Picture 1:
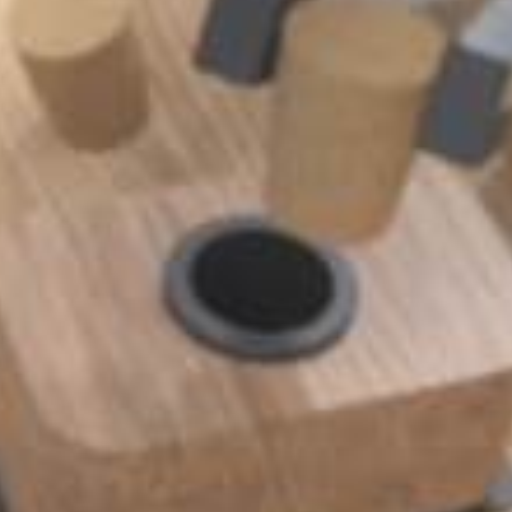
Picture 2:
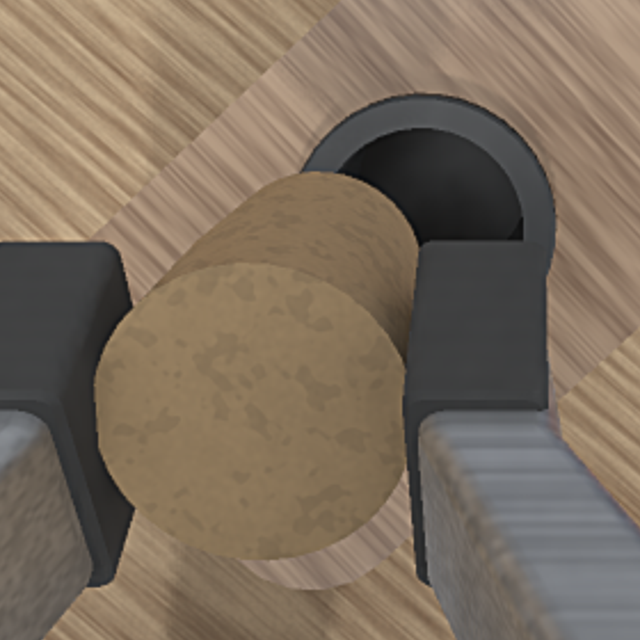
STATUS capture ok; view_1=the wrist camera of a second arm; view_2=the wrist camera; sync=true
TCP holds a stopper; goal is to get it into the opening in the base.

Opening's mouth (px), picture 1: (262, 280)
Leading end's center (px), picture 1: (327, 206)
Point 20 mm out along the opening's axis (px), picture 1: (279, 186)
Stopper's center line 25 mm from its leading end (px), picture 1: (360, 66)
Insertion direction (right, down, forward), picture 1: [-0.23, 0.73, 0.65]
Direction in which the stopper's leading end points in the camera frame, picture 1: [-0.25, 0.80, 0.54]
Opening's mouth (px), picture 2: (421, 229)
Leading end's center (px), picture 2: (320, 268)
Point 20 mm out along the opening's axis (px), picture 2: (401, 272)
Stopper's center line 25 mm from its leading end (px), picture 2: (266, 387)
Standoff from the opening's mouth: 20.1 mm
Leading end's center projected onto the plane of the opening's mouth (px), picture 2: (352, 226)
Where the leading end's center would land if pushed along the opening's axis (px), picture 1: (308, 299)

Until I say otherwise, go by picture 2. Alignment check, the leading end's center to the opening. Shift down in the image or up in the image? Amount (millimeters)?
Down, 0.3 mm

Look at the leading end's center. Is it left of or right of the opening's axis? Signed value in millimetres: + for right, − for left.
-7.8

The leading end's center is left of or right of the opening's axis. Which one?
Left

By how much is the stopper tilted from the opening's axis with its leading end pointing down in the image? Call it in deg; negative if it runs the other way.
-8

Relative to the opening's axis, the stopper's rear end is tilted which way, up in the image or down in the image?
Down

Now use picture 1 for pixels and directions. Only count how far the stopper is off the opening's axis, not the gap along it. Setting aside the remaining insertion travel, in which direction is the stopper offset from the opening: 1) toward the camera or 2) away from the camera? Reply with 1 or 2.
1

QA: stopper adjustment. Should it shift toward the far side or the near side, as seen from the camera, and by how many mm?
Far side, 2.3 mm
